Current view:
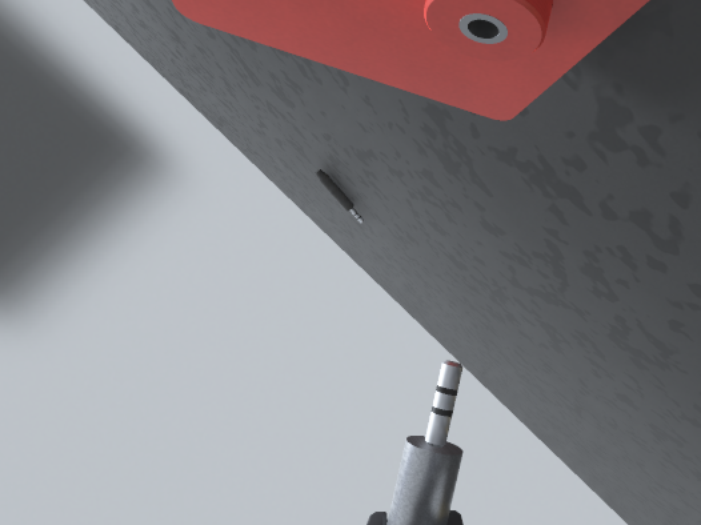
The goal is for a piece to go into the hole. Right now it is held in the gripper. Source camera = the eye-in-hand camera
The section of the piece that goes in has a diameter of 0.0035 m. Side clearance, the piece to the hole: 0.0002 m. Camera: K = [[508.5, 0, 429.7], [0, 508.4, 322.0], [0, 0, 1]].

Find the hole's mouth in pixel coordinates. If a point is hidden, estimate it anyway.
[483, 29]

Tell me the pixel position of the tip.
[453, 361]

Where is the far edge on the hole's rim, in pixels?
[482, 37]

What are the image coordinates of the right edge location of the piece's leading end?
[460, 363]

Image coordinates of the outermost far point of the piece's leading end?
[453, 361]

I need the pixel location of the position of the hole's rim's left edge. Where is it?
[467, 25]

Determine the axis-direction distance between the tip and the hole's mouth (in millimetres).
42 mm

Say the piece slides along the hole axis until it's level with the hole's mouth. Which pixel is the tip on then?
[510, 108]

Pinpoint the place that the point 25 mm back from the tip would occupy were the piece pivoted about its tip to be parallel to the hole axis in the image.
[420, 509]

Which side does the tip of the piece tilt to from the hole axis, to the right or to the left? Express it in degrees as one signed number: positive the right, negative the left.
0

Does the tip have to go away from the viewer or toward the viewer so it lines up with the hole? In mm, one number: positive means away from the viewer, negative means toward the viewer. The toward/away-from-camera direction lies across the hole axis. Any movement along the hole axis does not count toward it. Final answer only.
-21

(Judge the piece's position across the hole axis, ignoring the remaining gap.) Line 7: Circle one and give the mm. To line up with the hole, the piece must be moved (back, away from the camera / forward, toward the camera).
Forward, toward the camera, 21 mm

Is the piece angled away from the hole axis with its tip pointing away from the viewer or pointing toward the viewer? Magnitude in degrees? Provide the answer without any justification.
0°
